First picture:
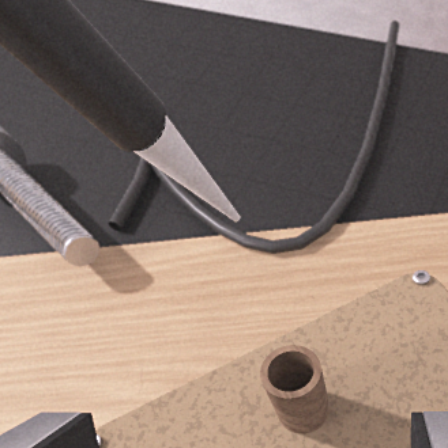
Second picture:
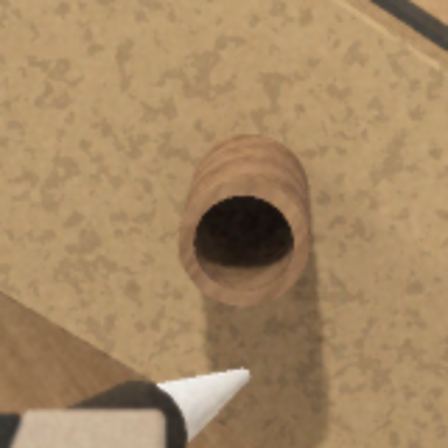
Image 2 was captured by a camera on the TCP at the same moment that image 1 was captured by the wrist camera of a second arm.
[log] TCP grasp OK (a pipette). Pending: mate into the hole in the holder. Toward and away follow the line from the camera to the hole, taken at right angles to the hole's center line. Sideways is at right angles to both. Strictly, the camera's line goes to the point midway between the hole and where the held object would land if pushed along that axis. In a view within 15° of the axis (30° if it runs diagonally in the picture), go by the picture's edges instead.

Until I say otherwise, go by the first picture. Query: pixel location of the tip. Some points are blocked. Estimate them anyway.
[236, 218]
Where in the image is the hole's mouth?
[290, 370]
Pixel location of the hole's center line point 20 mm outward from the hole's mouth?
[276, 329]
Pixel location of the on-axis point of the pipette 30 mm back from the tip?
[101, 86]
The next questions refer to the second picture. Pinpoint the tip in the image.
[243, 375]
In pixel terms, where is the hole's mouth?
[243, 244]
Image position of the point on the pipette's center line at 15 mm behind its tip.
[181, 408]
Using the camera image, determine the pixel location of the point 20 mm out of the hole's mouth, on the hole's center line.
[237, 294]
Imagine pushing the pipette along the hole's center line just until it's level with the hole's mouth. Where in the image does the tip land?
[257, 225]
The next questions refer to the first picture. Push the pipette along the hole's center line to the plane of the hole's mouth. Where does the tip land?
[286, 362]
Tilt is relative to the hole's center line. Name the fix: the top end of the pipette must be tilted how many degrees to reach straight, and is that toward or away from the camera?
7 degrees away from the camera
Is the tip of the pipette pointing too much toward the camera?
No
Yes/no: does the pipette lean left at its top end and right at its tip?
yes
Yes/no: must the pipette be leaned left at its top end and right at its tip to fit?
no
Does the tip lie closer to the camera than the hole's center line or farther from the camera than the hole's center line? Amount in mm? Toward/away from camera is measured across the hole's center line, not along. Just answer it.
farther, 3.0 mm
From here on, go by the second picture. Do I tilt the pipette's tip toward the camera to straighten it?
Yes.
